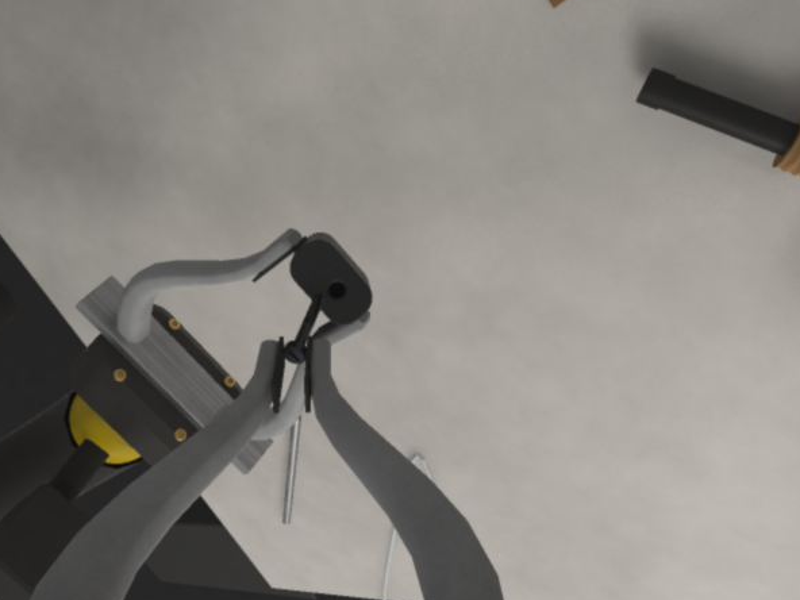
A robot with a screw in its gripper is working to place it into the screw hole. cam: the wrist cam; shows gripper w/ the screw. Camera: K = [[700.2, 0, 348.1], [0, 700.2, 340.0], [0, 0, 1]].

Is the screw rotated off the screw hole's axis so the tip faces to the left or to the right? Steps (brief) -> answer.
Tip at (320, 296)
20 mm back along its center line: (296, 349)
If it were straight, that would be at (318, 313)
The difference has a component of 22.6 px to the left
At about 4.3 px/mm, that's 22.6 / 4.3 = 5.3 mm
Its back end leans asin(5.3 / 20) = 15° that way, so its tip points to the right
Answer: Right
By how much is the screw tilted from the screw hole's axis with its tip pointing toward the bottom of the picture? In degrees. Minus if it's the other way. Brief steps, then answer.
Tip at (320, 296)
20 mm back along its center line: (296, 349)
If it were straight, that would be at (318, 313)
The difference has a component of 39.1 px toward the bottom of the picture
At about 4.17 px/mm, that's 39.1 / 4.17 = 9.4 mm
Its back end leans asin(9.4 / 20) = 28° that way, so its tip points toward the top of the picture
Answer: -28
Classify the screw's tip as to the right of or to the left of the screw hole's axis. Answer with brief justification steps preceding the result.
Tip at (320, 296), screw hole at (337, 290)
Gap along the axis ≈ 7.5 mm
Pushed straight in, it lands at (320, 291)
Its miss has a component of 16.6 px to the left
Scale that way ≈ 3.75 px/mm
Offset = 16.6 / 3.75 = 4.4 mm
Answer: Left
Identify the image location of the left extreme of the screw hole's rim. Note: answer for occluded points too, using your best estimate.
(328, 290)
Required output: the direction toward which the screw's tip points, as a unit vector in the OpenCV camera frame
[0.25, -0.67, 0.70]
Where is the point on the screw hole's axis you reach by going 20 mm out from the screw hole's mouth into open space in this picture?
(337, 306)
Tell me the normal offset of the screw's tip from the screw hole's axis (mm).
4.4
